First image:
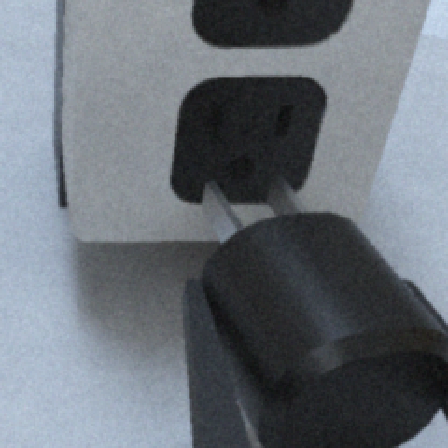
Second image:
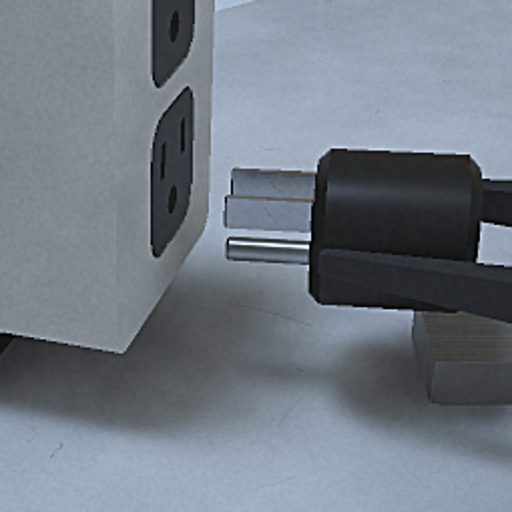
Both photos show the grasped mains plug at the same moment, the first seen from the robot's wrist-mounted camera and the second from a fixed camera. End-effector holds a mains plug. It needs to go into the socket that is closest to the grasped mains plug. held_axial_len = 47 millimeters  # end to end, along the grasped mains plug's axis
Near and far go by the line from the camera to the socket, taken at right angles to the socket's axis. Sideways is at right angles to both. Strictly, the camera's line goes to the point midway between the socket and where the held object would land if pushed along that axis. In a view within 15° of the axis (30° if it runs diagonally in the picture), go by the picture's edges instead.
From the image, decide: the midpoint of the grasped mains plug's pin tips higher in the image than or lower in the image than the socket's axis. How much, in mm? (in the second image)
8 mm lower
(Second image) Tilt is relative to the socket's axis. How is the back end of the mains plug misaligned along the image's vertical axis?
Tilted up
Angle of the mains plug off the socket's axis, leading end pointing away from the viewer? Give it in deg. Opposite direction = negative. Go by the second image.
-9
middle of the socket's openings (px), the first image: (245, 144)
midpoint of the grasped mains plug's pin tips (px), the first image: (235, 212)
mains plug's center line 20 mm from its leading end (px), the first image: (281, 284)
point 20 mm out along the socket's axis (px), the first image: (272, 207)
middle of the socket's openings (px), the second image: (172, 172)
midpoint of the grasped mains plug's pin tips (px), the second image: (227, 221)
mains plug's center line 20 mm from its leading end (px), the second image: (330, 227)
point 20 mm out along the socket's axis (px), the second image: (271, 185)
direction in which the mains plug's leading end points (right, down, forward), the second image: [-0.98, -0.08, 0.18]
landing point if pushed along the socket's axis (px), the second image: (166, 212)
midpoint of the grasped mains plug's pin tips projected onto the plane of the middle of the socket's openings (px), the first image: (221, 174)
